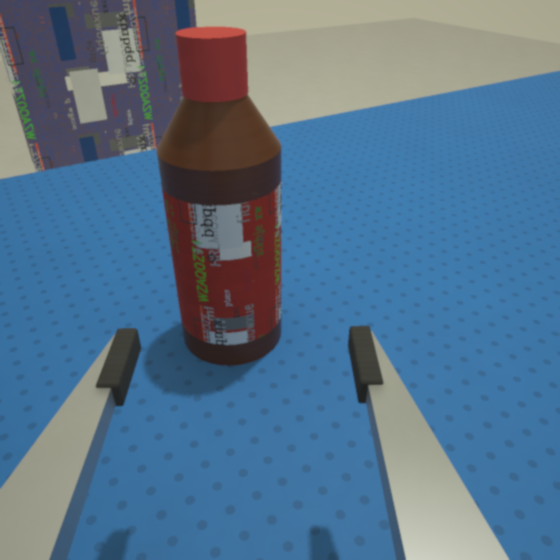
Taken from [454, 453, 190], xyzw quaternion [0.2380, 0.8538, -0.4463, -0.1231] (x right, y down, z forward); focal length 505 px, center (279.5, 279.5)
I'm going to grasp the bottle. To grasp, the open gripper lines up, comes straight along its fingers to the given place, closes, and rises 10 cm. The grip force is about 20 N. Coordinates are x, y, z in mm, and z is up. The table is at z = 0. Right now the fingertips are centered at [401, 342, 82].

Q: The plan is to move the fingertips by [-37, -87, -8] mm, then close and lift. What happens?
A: It's held firmly, and lifts cleanly.

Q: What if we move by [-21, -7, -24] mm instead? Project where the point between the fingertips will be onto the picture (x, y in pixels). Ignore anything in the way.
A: [286, 355]

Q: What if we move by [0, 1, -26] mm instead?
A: [248, 393]

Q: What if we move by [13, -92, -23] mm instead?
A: [129, 271]

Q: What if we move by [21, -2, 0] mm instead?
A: [180, 356]
